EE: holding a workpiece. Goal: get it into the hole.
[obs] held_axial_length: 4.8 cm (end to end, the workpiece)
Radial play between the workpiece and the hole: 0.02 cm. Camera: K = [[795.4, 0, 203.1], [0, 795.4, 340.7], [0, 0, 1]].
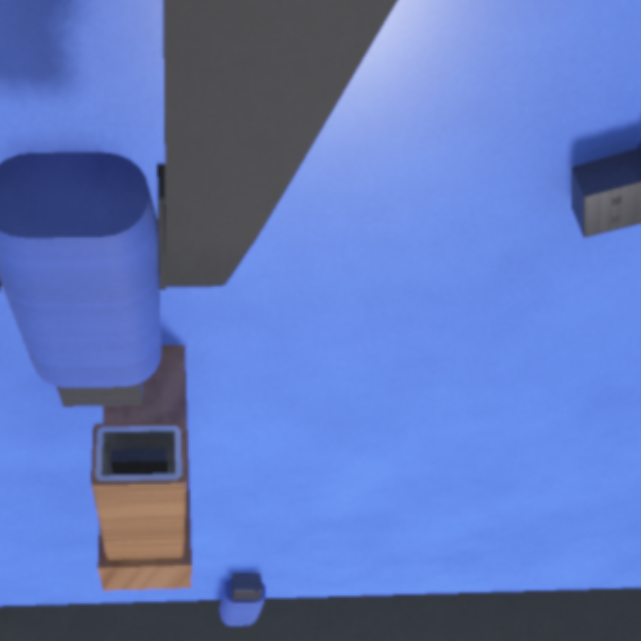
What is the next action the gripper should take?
Tilt the workpiece's back end 8° away from the viewer, pivoting on its tip. Shift the workpiece 4.4 mm to the right and 4.1 mm toward the viewer. Then push it straight in.
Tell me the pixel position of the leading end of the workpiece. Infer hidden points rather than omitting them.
(103, 383)
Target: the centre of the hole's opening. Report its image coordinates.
(138, 452)
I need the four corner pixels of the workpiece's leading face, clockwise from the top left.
(65, 361), (142, 360), (142, 406), (63, 407)
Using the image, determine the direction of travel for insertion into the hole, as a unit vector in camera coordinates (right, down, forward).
[-0.03, 0.56, 0.83]
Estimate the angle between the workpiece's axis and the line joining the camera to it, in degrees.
24°
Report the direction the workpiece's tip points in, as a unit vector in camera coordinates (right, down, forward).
[-0.03, 0.44, 0.90]
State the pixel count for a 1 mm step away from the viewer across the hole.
5.4
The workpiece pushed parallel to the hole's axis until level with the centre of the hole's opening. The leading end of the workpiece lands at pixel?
(110, 434)
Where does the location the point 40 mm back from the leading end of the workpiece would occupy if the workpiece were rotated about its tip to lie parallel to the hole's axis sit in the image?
(77, 199)
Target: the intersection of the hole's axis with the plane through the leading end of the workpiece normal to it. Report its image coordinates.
(134, 403)
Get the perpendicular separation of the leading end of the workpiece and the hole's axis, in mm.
6.0 mm
